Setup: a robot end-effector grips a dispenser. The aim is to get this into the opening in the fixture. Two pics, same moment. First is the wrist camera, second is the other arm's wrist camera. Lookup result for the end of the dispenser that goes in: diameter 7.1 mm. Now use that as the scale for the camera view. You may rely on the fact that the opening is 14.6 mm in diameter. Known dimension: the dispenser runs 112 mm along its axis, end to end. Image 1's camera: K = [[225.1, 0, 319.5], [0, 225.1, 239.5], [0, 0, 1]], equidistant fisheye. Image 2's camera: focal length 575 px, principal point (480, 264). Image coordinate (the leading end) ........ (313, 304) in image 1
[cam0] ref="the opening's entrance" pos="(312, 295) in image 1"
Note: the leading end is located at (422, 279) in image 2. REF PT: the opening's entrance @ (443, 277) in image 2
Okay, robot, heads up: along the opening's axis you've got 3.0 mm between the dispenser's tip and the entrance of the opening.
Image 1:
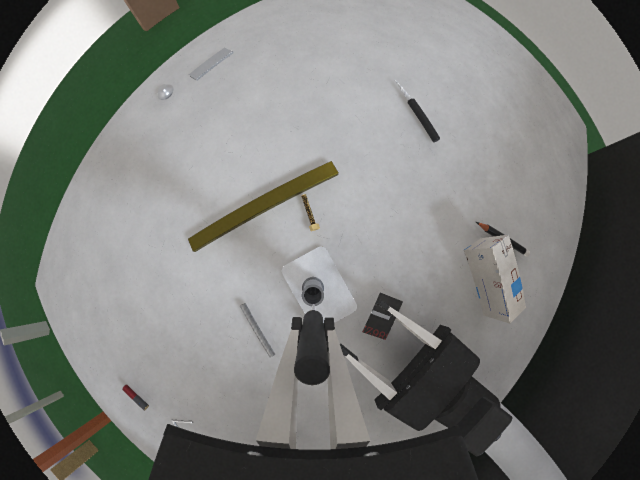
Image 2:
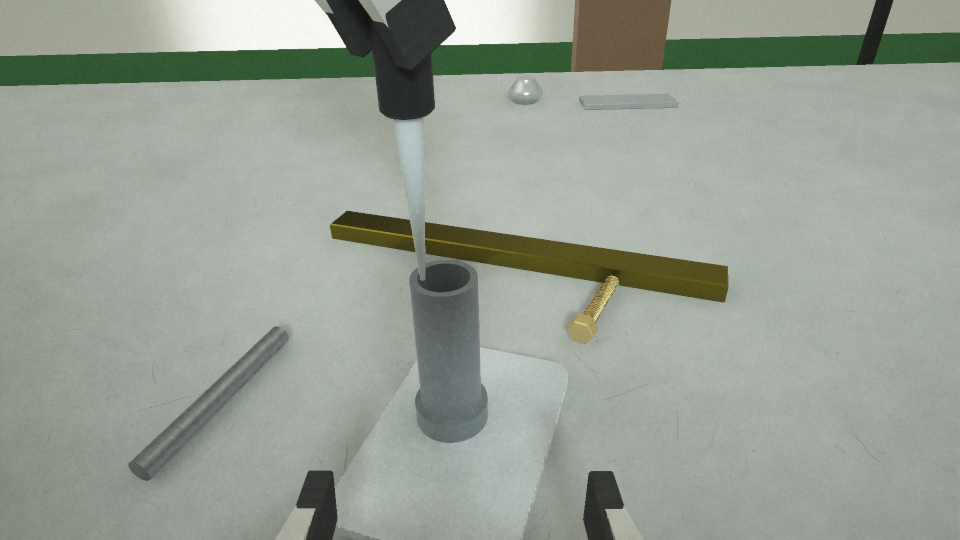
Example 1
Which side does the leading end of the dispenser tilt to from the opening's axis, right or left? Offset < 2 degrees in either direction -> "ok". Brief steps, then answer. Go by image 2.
Leading end at (422, 279)
50 mm back along its center line: (405, 83)
If it were straight, that would be at (405, 84)
The difference has a component of 0.9 px left
At about 4.66 px/mm, that's 0.9 / 4.66 = 0.2 mm
Its tail end leans asin(0.2 / 50) = 0° that way
Final answer: ok
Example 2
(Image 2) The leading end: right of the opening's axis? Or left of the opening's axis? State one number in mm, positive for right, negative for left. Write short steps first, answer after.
Leading end at (422, 279), opening at (443, 277)
Gap along the axis ≈ 3.0 mm
Pushed straight in, it lands at (423, 288)
Its miss has a component of 20.7 px left
Scale that way ≈ 3.75 px/mm
Offset = 20.7 / 3.75 = 5.5 mm
Final answer: -5.5
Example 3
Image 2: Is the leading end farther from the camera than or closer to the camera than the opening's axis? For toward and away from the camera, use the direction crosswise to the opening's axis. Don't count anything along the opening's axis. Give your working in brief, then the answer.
Leading end at (422, 279), opening at (443, 277)
Gap along the axis ≈ 3.0 mm
Pushed straight in, it lands at (423, 288)
Its miss has a component of 9.7 px closer to the camera
Scale that way ≈ 2.03 px/mm
Offset = 9.7 / 2.03 = 4.8 mm
Final answer: Closer
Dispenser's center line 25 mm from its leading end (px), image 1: (313, 312)
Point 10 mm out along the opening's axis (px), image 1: (312, 297)
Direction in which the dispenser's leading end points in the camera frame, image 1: [-0.02, 0.08, 1.00]
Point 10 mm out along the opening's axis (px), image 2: (441, 245)
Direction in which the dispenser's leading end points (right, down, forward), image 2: [0.03, 0.86, 0.52]
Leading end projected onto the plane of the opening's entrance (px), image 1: (313, 304)
